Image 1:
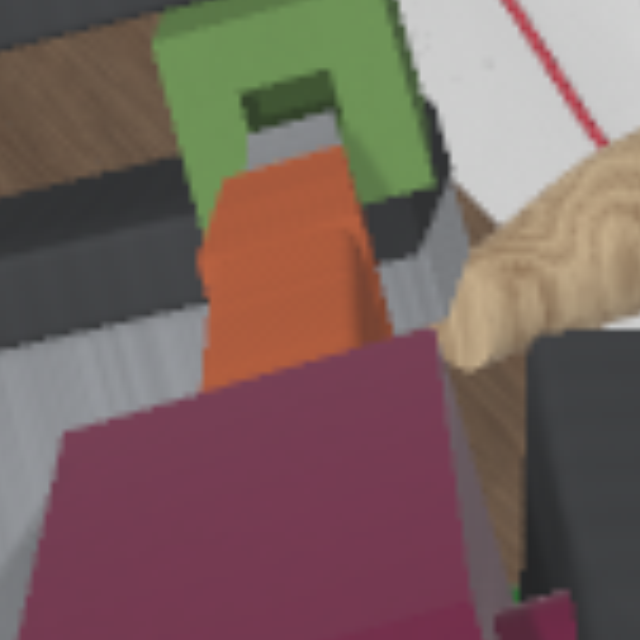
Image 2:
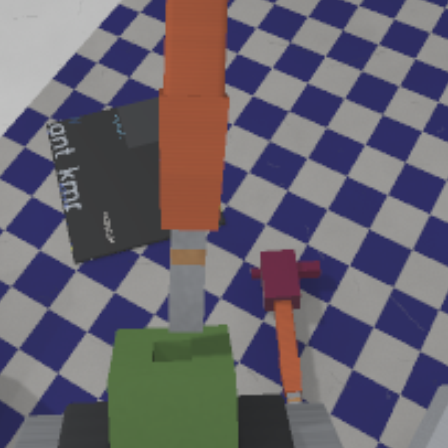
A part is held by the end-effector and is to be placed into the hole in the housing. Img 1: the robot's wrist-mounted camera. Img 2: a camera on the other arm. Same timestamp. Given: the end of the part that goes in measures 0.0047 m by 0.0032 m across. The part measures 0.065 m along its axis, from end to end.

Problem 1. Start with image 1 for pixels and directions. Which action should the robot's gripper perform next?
Tilt the part's back end 4° up in the image, pivoting on its tip. Move the part 1.3 mm up in the image. Then guide it straight in.
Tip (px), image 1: [298, 149]
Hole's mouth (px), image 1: [292, 113]
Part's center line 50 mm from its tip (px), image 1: [295, 614]
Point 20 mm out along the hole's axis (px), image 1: [283, 212]
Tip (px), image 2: [185, 323]
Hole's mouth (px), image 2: [172, 350]
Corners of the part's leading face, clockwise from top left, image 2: [168, 314], [201, 315], [203, 332], [168, 332]
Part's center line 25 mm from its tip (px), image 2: [194, 61]
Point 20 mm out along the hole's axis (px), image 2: [163, 143]
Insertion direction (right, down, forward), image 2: [0.04, 1.00, 0.08]
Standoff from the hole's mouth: 2.6 mm
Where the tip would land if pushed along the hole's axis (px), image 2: [186, 350]
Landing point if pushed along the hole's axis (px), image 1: [299, 138]
